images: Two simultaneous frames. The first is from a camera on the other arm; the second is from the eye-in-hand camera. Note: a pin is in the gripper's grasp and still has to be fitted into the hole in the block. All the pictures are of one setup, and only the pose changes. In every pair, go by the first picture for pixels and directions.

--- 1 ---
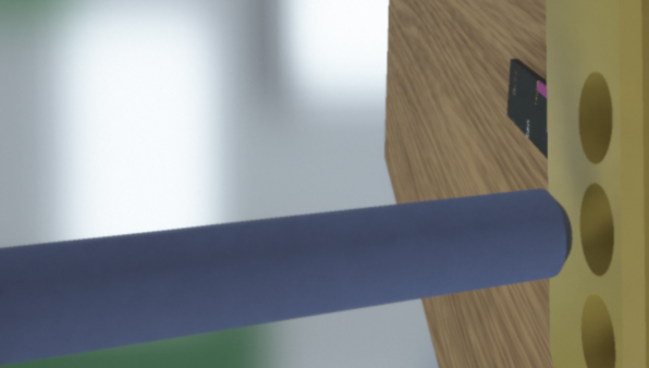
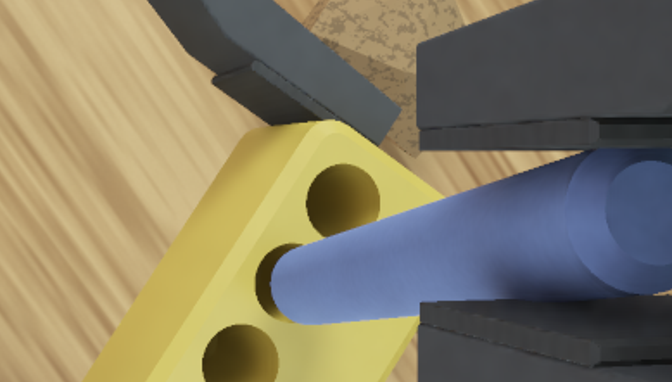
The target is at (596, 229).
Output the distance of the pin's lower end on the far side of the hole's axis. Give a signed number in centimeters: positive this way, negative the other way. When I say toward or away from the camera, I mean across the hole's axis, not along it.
0.01
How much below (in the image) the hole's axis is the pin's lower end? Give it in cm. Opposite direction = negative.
0.00
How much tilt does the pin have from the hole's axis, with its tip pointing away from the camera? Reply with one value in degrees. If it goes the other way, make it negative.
9
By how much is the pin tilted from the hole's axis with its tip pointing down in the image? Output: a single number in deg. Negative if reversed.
-5

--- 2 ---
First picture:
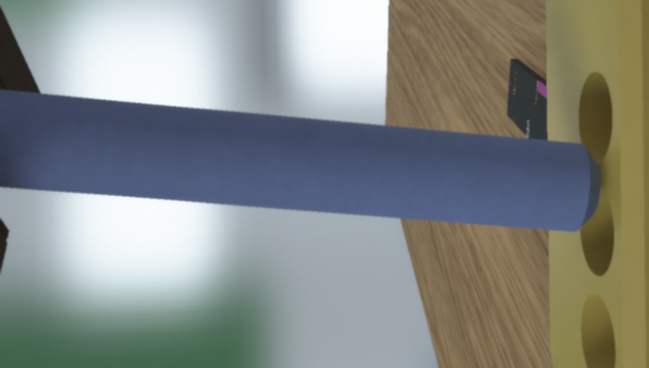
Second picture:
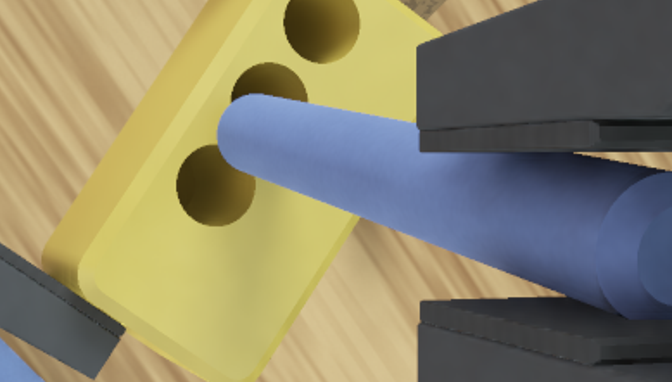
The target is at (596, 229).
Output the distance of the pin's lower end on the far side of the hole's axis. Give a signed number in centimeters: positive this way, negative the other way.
-0.06
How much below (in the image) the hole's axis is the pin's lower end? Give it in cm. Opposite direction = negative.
-0.47
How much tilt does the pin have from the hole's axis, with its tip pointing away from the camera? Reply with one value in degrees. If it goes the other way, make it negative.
-4
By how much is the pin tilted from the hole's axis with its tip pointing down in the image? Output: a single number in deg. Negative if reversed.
6

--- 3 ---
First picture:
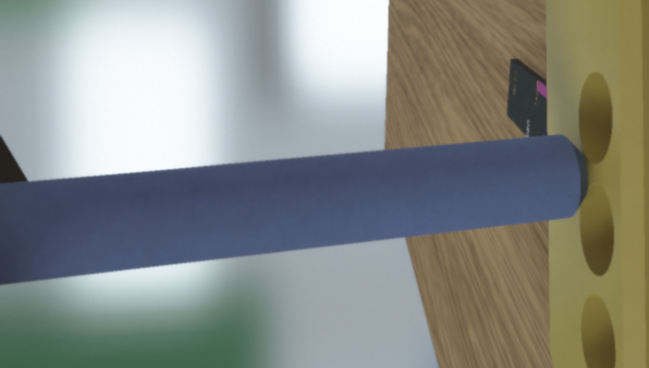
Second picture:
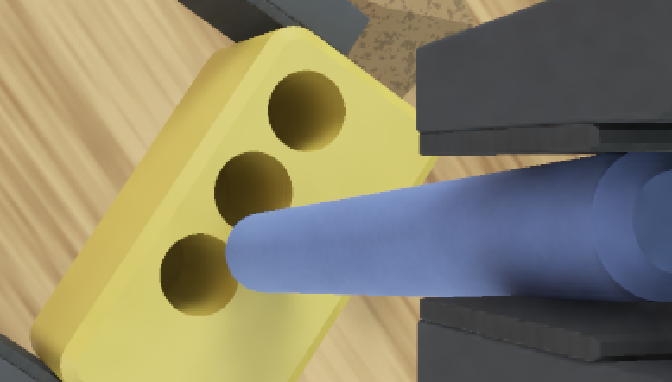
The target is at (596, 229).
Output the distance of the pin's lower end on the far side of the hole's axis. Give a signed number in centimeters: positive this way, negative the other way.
0.44
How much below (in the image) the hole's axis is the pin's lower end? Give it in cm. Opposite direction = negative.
-0.65
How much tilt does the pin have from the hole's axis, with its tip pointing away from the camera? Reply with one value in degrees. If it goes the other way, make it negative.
3
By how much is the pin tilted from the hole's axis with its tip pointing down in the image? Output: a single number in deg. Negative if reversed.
-4
